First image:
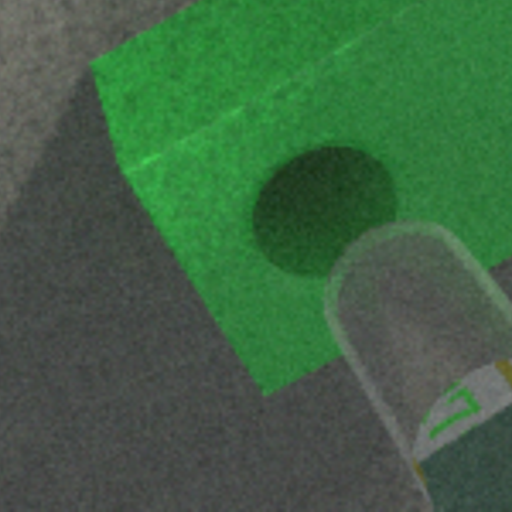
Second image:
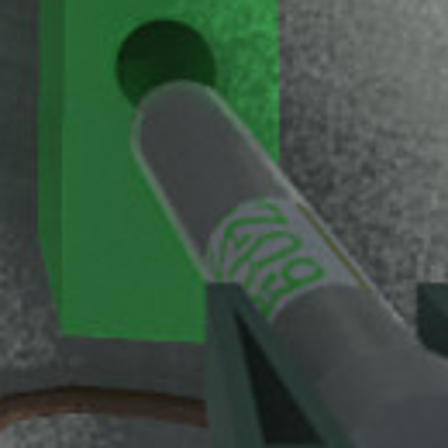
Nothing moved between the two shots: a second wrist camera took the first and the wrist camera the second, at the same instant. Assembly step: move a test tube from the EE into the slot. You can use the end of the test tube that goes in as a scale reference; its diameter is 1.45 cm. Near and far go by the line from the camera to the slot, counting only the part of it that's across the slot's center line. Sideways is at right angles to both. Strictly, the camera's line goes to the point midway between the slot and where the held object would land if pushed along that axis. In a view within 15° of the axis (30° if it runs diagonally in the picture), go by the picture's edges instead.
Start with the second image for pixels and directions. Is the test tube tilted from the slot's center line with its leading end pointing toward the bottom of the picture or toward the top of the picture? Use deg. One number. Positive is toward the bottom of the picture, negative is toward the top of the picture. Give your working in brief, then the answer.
Leading end at [180, 130]
50 mm back along its center line: [361, 396]
If it were straight, that would be at [322, 364]
The difference has a component of 32.1 px toward the bottom of the picture
At about 11.51 px/mm, that's 32.1 / 11.51 = 2.8 mm
Its rear end leans asin(2.8 / 50) = 3° that way, so its leading end points toward the top of the picture
So: -3

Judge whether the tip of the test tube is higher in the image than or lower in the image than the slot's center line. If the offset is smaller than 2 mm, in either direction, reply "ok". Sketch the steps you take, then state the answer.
Leading end at [180, 130], slot at [168, 73]
Gap along the axis ≈ 13.9 mm
Pushed straight in, it lands at [156, 90]
Its miss has a component of 17.6 px toward the bottom of the picture
Scale that way ≈ 6.81 px/mm
Offset = 17.6 / 6.81 = 2.6 mm
So: Lower

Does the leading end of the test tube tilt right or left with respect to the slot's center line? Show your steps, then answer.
Leading end at [180, 130]
50 mm back along its center line: [361, 396]
If it were straight, that would be at [322, 364]
The difference has a component of 38.9 px right
At about 11.42 px/mm, that's 38.9 / 11.42 = 3.4 mm
Its rear end leans asin(3.4 / 50) = 4° that way, so its leading end points left
So: Left

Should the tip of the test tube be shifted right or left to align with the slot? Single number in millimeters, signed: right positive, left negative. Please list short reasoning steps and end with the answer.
Leading end at [180, 130], slot at [168, 73]
Gap along the axis ≈ 13.9 mm
Pushed straight in, it lands at [156, 90]
Its miss has a component of 12.5 px left
Scale that way ≈ 6.79 px/mm
Offset = 12.5 / 6.79 = 1.8 mm
So: 1.8
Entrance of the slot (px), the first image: [329, 220]
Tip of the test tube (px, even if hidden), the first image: [396, 286]
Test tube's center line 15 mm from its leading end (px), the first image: [444, 356]
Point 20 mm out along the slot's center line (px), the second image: [205, 129]
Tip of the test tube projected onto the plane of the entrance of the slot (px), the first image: [359, 220]

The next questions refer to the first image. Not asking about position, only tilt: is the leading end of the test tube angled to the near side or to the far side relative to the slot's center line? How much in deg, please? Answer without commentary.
4° to the far side
